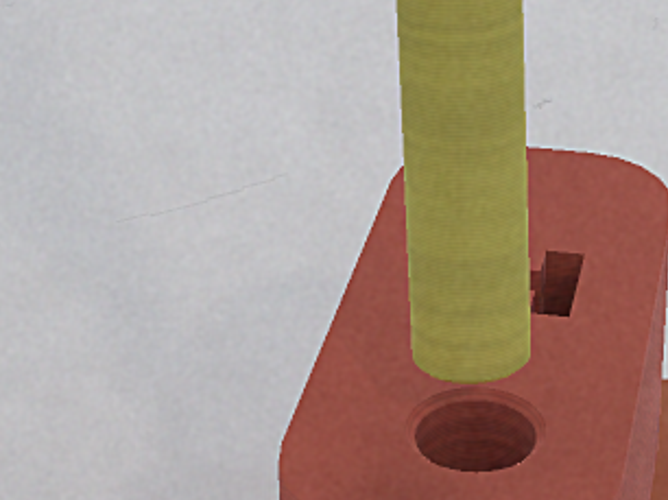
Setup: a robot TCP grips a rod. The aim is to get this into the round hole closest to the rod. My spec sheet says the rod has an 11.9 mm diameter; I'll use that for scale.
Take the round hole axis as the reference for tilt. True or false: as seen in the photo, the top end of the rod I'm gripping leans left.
True
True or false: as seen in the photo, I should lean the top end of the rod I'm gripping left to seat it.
False
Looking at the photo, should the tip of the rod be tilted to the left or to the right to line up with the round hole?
To the left.
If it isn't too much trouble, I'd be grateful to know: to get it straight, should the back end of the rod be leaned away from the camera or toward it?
Toward
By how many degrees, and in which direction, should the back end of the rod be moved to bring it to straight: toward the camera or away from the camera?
7°, toward the camera
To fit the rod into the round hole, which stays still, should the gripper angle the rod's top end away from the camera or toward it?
Angle the top end 7 degrees toward the camera.
